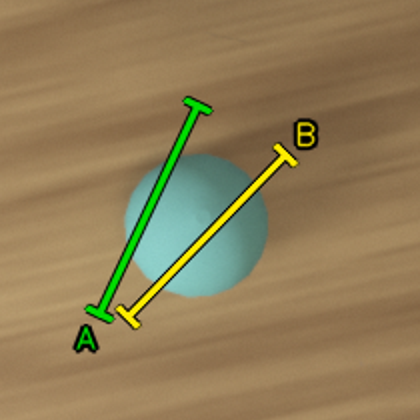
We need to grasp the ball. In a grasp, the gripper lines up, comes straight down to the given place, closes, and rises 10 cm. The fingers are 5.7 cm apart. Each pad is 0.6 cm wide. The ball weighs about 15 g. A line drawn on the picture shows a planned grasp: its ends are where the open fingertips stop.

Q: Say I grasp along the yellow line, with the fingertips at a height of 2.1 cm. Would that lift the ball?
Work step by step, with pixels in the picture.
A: Open fingertips: [128, 316] and [285, 155]
Way in: clear.
The fingers overlap it by 1.5 cm from their tips.
Width at the pads: 3.5 cm
Once gripped, the pads press on it about 15° from head-on.
Weight: about 15 g
Center of mass: [196, 225], 0.4 cm horizontally from the middle of where it's gripped
The pads can hold that.
Answer: Yes
